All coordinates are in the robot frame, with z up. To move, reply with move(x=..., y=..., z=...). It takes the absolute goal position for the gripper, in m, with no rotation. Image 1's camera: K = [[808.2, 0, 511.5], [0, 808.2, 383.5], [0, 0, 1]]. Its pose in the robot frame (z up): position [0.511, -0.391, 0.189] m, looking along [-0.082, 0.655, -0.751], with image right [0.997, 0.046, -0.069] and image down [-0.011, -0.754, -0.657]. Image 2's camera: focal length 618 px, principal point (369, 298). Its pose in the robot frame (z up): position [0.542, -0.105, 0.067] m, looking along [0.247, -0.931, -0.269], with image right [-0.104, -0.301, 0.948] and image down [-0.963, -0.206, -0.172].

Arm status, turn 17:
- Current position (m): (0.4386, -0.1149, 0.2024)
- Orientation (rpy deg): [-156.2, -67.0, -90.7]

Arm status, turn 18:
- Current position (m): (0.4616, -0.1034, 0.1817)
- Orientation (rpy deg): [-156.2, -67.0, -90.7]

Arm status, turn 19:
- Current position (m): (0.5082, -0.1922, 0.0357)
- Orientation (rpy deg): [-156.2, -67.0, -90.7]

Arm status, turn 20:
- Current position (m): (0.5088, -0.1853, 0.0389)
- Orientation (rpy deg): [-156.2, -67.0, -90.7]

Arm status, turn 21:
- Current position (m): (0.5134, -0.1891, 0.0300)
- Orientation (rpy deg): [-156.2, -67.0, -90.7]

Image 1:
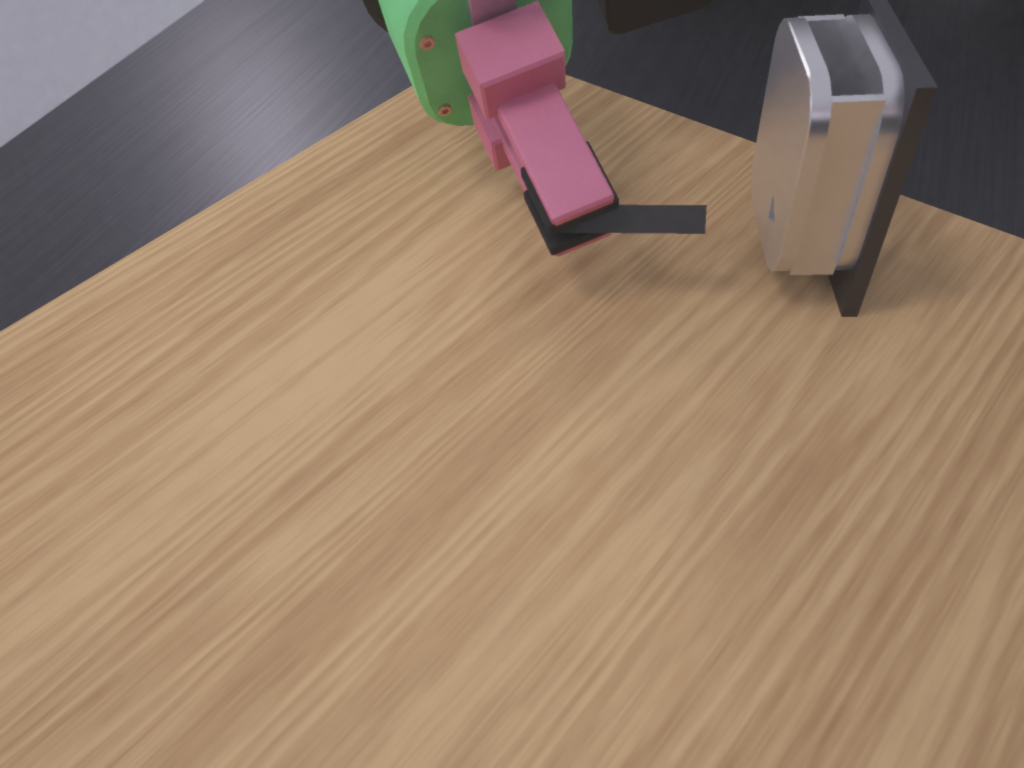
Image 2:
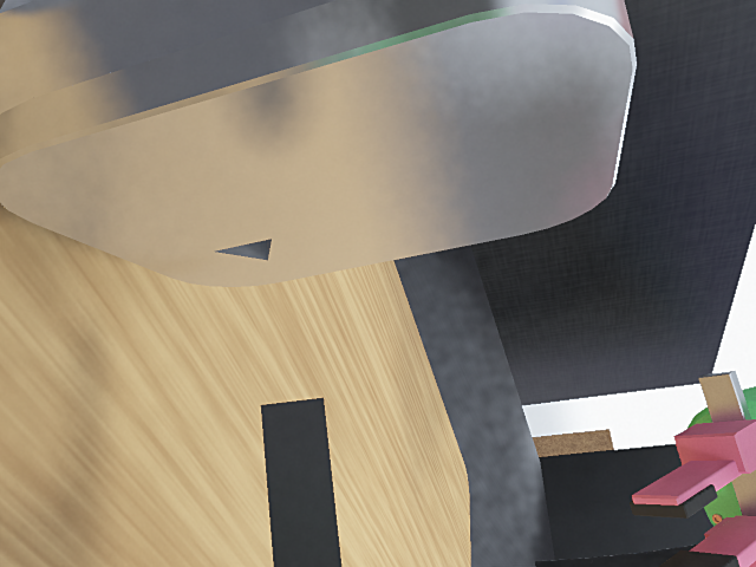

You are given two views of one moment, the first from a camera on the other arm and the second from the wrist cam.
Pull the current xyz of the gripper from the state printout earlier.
(0.5134, -0.1891, 0.0300)
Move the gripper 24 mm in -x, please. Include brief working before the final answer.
Now at (0.5134, -0.1891, 0.0300)
Move by (-0.0240, 0.0000, 0.0000)
x: 0.5134 - 0.0240 = 0.4894
y: -0.1891 + 0.0000 = -0.1891
z: 0.0300 + 0.0000 = 0.0300
=> move(x=0.4894, y=-0.1891, z=0.0300)
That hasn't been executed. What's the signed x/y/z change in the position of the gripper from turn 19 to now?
(0.0052, 0.0031, -0.0057)
